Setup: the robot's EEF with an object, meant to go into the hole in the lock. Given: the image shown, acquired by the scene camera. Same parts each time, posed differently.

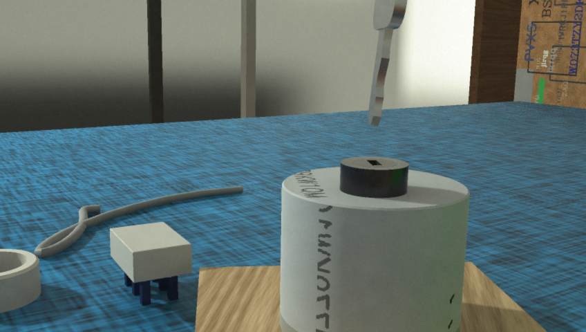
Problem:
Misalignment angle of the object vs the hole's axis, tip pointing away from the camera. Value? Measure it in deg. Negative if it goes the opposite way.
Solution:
-5.1
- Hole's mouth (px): (374, 162)
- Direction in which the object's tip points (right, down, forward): [-0.12, 0.99, 0.12]

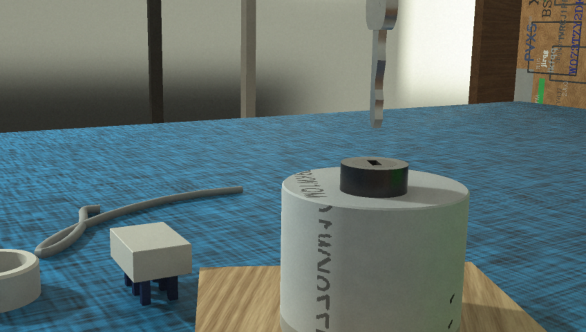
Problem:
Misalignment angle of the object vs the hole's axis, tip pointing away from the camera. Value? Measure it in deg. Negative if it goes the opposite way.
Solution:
0.0
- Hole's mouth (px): (374, 162)
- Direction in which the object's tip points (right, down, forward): [-0.02, 0.98, 0.20]

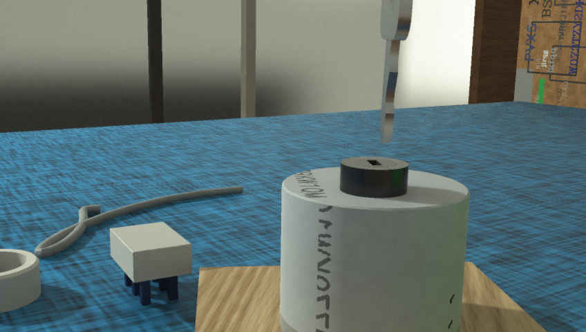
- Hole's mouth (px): (374, 162)
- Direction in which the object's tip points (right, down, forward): [-0.05, 0.98, 0.20]

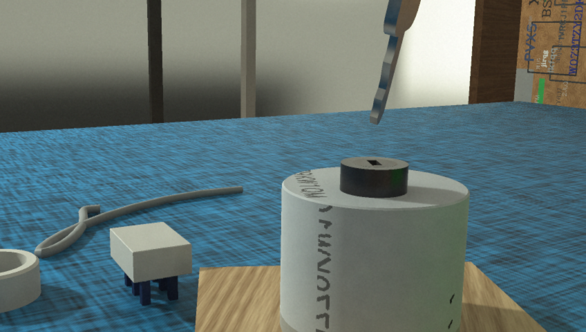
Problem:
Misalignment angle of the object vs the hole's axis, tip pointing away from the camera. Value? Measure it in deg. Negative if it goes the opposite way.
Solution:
14.2
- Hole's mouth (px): (374, 162)
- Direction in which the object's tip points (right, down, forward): [-0.18, 0.88, 0.44]

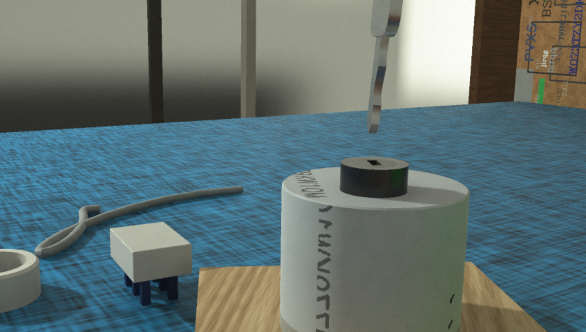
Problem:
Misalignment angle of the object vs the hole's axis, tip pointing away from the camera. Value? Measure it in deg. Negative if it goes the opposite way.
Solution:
-2.9
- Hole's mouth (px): (374, 162)
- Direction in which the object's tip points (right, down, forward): [-0.10, 0.98, 0.16]
